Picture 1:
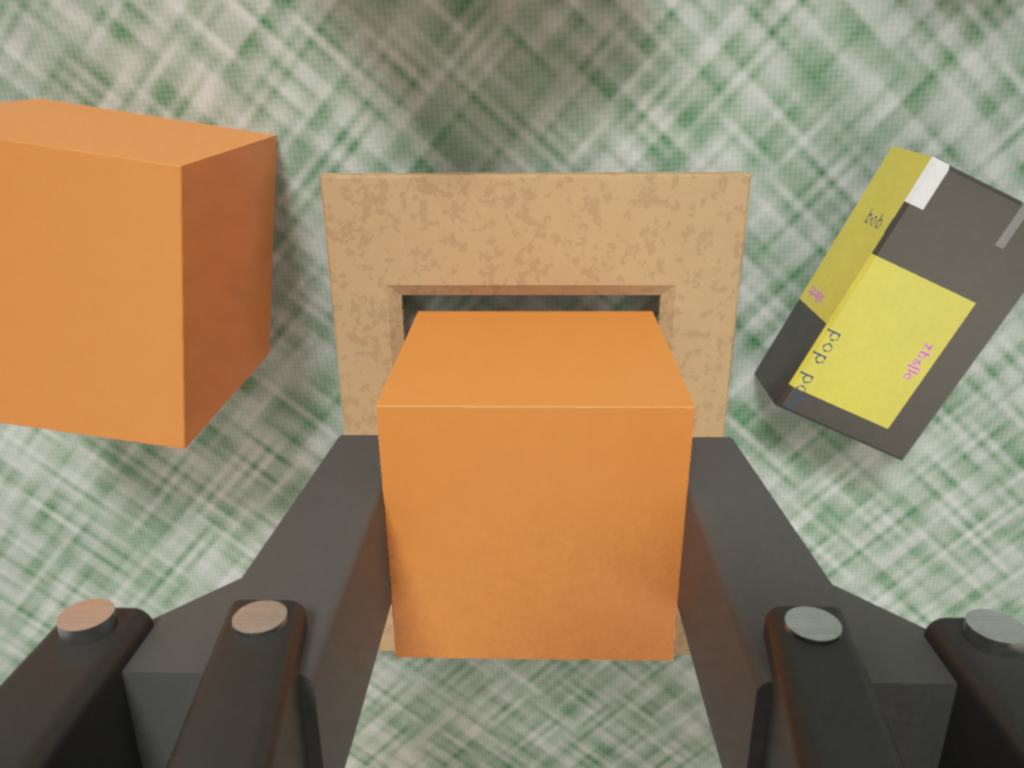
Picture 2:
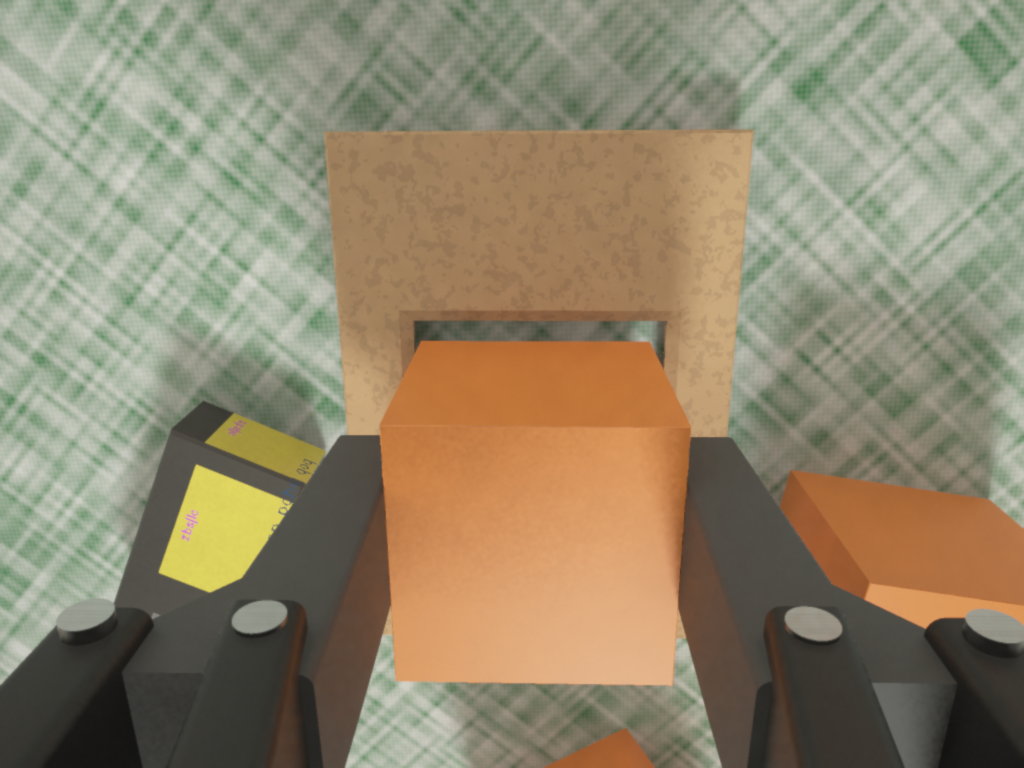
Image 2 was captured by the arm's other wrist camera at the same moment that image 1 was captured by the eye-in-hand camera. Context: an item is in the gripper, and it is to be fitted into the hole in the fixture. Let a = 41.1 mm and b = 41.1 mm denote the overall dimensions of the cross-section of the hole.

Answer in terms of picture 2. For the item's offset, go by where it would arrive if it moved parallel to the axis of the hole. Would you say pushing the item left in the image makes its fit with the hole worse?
Yes
